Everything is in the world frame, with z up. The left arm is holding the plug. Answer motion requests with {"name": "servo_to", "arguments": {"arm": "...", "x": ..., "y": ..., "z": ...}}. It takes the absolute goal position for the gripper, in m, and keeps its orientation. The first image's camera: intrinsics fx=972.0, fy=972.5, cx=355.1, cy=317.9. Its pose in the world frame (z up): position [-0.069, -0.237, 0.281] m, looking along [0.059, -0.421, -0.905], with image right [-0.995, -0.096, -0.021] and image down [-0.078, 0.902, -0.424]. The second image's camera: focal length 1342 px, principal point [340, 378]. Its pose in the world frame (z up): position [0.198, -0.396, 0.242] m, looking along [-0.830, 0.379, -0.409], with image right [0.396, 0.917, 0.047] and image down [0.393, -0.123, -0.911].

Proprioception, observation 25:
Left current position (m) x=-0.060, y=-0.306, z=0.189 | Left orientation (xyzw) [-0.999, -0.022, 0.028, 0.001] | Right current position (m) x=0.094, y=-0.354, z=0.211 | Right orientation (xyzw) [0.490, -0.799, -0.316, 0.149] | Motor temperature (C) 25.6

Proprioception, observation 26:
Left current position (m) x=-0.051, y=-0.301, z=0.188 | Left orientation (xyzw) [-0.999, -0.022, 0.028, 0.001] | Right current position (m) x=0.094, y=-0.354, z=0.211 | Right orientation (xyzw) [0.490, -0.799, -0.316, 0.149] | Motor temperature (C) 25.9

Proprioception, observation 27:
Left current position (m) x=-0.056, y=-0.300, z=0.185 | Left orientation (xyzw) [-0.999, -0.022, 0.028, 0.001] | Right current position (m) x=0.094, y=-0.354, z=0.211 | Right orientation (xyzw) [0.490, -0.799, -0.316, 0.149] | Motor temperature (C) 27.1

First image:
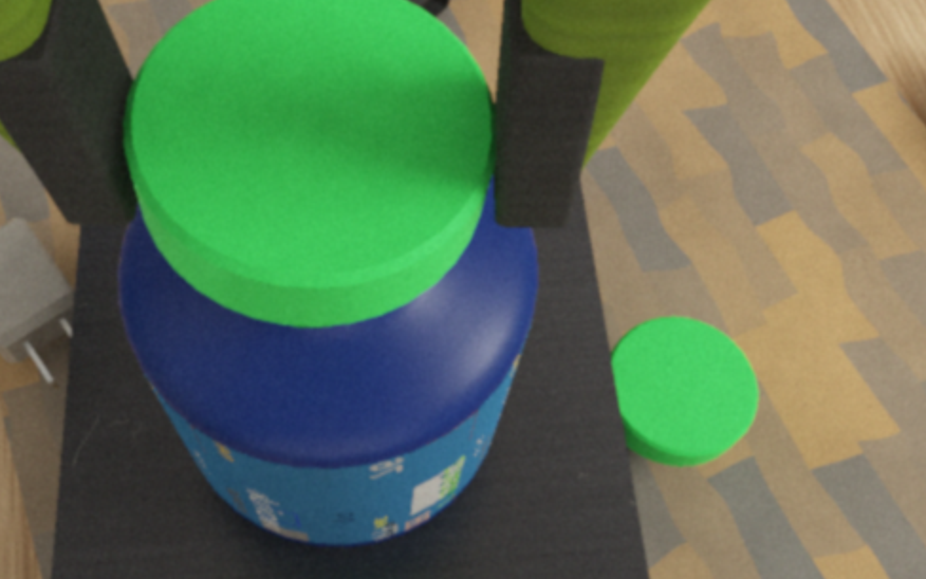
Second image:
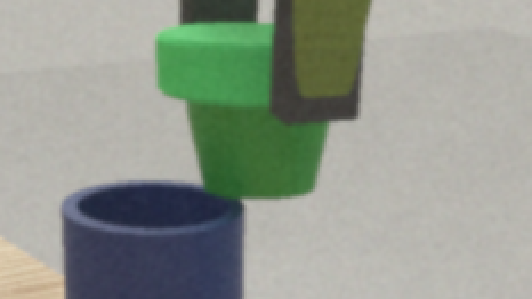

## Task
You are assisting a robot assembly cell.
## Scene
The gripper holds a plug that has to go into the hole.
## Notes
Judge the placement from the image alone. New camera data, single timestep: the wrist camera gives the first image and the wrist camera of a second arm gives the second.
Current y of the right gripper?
-0.354 m
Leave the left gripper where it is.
{"name": "servo_to", "arguments": {"arm": "left", "x": -0.056, "y": -0.300, "z": 0.185}}
